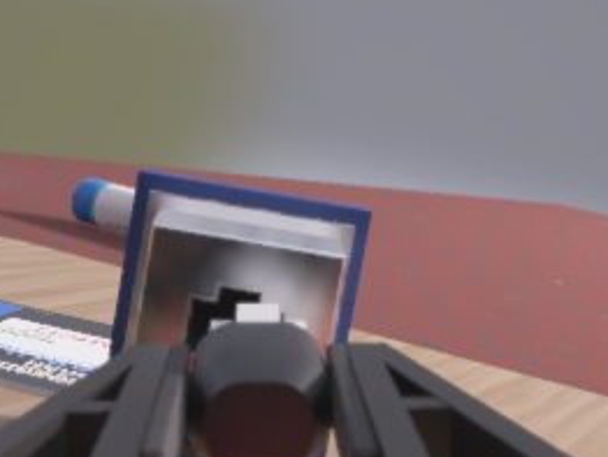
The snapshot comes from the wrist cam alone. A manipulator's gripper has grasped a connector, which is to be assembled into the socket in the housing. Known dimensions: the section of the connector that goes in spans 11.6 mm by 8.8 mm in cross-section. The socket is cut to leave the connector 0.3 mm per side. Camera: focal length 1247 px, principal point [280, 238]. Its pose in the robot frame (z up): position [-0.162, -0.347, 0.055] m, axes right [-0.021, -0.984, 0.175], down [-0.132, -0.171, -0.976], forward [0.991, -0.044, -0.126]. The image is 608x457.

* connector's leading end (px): [258, 346]
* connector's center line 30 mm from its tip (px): [259, 410]
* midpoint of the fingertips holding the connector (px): [258, 373]
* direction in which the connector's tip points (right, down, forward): [-0.02, -0.13, 0.99]
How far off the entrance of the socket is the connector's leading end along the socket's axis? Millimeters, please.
Hard to tell from nearly end-on: about 0 to 15 mm. A look from the side would help.
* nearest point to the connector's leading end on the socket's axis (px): [232, 342]
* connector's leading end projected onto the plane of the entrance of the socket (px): [258, 336]
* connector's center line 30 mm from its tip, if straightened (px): [259, 410]
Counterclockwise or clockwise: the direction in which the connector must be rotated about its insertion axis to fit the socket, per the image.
clockwise
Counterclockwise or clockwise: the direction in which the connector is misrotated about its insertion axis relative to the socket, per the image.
counterclockwise
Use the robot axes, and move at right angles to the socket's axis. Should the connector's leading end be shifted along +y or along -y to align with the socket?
+y
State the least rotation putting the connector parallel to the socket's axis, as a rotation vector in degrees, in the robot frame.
[0, 0, 0]
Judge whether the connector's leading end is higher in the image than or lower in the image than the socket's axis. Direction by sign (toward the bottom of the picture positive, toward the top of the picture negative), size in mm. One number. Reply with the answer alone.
0.5
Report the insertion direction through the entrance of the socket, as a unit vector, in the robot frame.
[1.00, 0.00, 0.00]
